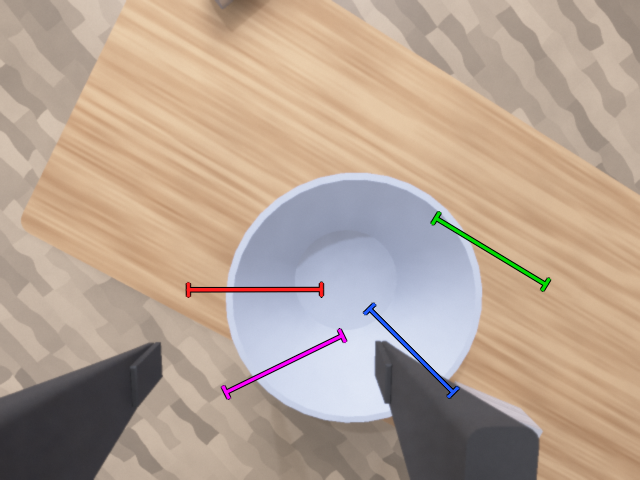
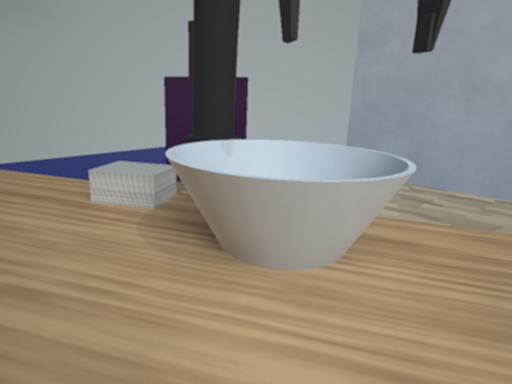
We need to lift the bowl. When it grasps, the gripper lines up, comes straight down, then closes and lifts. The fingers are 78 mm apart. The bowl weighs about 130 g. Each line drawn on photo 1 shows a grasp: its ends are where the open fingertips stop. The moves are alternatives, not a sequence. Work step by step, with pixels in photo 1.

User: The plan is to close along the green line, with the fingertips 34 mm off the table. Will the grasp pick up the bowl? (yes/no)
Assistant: Open fingertips: (435, 218) and (545, 284)
Way in: a finger hits the bowl at (447, 222).
Answer: no

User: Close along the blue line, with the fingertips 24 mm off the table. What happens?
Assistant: Open fingertips: (369, 308) and (453, 392)
Way in: clear.
The fingers overlap it by 30 mm from their tips.
Width at the pads: 19 mm
Once gripped, the pads press on it about 15° from head-on.
Weight: about 130 g
Center of mass: (349, 288), 59 mm horizontally from the middle of where it's gripped
That's more twist than the pads can resist.
Answer: It swings in the fingers, since they grip too far from its center of mass.
